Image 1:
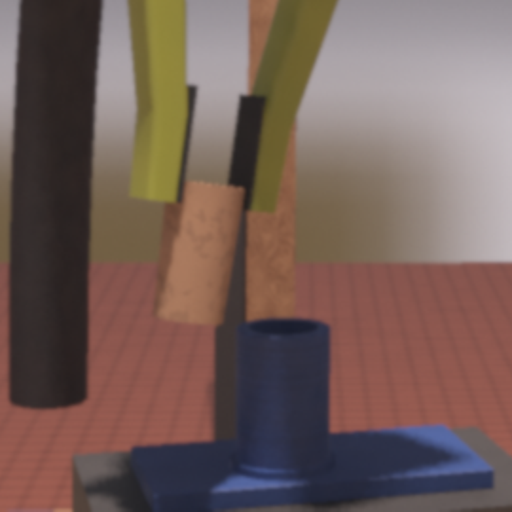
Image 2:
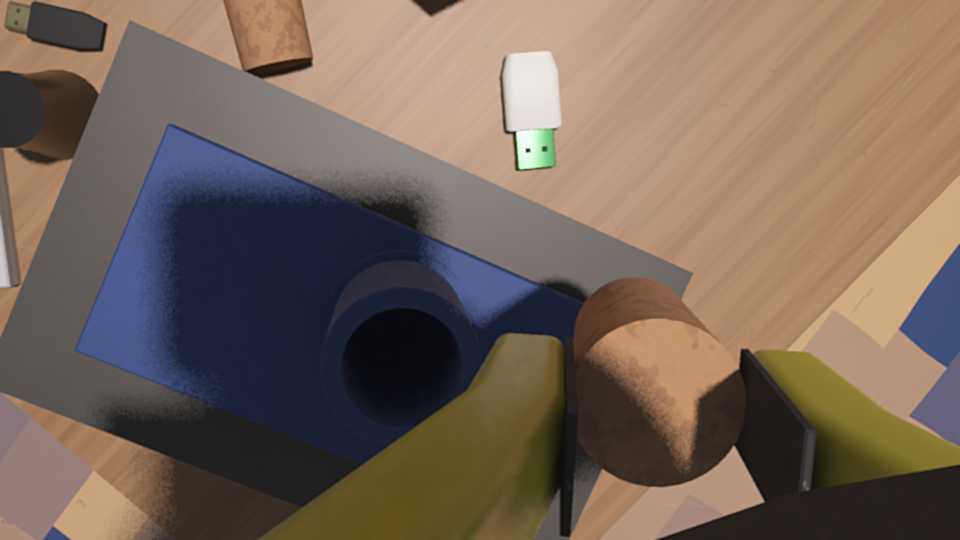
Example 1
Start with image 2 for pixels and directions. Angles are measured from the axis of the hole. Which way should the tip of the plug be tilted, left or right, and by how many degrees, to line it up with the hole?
Left, 10 degrees
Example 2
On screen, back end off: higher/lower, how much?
Lower, 2°
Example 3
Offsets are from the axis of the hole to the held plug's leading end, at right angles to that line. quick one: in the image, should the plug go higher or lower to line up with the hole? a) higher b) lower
b
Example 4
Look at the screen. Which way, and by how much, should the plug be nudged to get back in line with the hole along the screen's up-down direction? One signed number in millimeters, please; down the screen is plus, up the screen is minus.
+7.1 mm
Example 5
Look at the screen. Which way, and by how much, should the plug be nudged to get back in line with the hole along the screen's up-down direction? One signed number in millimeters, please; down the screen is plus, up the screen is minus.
+7.1 mm
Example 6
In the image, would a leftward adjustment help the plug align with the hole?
Yes
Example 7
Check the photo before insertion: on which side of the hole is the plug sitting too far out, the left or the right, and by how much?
The right, 41.1 mm
